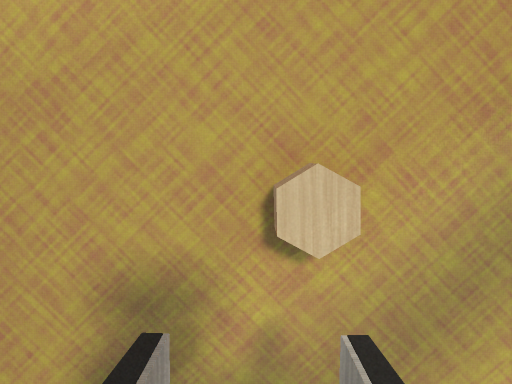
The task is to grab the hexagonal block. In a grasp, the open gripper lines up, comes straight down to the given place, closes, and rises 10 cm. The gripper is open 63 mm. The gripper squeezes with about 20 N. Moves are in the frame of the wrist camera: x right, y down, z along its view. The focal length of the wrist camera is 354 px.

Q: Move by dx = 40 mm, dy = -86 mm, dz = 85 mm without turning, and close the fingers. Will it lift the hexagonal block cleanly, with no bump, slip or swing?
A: No

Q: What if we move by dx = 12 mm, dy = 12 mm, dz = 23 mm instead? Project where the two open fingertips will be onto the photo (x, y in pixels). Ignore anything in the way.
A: (211, 359) and (355, 361)
